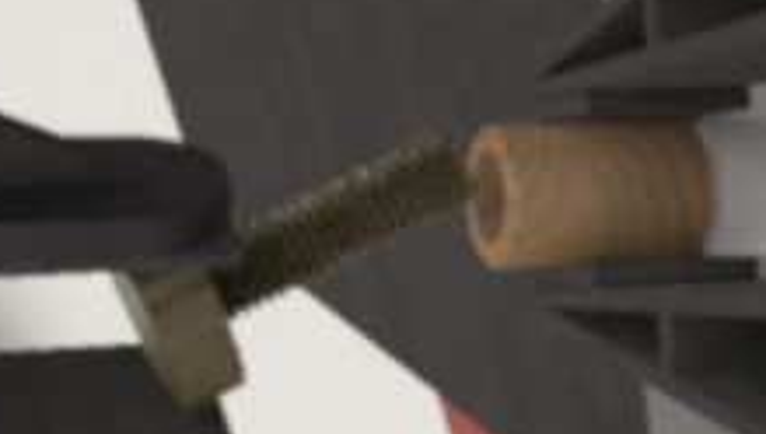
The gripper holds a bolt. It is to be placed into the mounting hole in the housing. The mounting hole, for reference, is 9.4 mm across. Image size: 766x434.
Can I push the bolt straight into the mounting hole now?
No. Tilt the bolt's back end 23° up in the image, pivoting on its tip. Shift the bolt 3.1 mm down in the image and 1.4 mm away from the camera. Then slide it straight in.

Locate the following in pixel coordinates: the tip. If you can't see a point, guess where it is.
(456, 165)

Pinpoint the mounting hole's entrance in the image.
(488, 196)

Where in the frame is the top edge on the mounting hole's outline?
(486, 149)

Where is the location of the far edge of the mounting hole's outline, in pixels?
(472, 197)

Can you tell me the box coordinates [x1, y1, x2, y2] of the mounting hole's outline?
[472, 149, 504, 244]

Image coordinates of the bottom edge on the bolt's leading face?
(472, 201)

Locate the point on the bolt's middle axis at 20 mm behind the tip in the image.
(273, 256)

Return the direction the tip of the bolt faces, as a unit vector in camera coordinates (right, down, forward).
[0.88, -0.44, 0.18]

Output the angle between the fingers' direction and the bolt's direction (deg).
23°

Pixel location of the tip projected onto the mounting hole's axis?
(452, 198)
